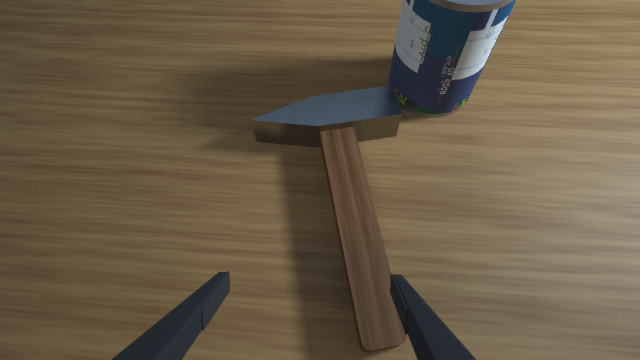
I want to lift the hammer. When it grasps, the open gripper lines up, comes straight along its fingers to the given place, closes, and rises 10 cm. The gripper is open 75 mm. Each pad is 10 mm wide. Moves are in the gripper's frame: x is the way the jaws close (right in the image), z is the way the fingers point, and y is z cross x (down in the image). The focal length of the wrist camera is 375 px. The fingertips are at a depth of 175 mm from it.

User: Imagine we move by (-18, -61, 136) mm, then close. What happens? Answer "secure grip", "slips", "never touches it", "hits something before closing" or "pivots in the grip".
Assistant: hits something before closing

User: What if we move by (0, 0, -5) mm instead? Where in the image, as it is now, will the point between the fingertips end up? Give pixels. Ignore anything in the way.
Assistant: (308, 286)

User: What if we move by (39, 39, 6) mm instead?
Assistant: (390, 353)

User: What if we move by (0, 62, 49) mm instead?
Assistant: (314, 348)

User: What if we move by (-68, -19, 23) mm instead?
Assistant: (183, 228)

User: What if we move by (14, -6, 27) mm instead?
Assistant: (338, 252)

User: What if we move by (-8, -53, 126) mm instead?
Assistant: (309, 155)

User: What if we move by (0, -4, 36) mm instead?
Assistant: (313, 250)
